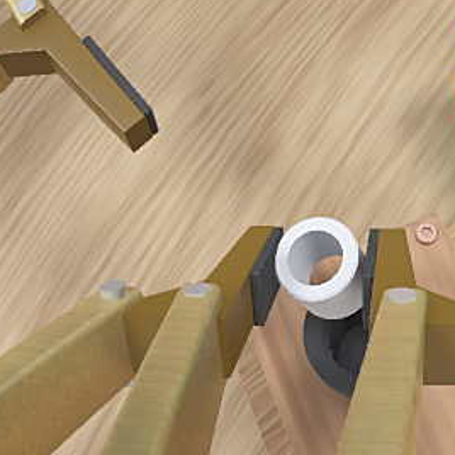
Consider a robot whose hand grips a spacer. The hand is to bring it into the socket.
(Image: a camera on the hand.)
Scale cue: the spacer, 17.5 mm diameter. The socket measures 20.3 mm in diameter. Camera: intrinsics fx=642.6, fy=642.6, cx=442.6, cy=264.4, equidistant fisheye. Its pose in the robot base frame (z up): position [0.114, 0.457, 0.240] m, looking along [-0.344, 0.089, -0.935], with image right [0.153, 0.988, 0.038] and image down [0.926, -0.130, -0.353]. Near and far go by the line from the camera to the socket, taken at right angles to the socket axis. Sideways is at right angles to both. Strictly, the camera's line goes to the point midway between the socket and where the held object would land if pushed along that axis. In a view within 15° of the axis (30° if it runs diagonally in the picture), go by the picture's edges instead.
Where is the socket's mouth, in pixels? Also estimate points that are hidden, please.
(367, 331)
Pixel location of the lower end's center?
(334, 280)
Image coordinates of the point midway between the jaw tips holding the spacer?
(326, 251)
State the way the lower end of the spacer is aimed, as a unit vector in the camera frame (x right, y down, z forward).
[0.08, 0.30, 0.95]
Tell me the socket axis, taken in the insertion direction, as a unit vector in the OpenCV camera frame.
[-0.04, 0.35, 0.93]
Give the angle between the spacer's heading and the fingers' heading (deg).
41°
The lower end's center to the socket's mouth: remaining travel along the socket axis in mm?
9 mm
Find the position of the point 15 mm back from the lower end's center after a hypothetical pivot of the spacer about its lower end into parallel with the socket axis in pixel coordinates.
(325, 255)
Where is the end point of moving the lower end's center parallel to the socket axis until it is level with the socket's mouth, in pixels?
(338, 292)
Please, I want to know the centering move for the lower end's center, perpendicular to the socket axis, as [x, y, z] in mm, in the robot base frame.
[10.1, 5.6, 0.0]
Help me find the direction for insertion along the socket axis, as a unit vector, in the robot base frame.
[0.00, 0.00, -1.00]
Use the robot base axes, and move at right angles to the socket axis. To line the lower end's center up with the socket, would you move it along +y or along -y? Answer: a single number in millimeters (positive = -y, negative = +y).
-6
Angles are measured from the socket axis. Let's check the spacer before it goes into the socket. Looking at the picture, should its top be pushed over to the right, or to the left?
Right
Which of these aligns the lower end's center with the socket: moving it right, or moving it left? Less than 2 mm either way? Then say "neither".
right
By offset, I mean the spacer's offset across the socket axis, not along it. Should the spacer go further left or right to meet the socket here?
right
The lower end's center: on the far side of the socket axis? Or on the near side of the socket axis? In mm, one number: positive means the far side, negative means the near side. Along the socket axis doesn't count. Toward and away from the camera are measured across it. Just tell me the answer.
11
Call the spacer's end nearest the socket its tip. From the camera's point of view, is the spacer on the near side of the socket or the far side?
The far side.
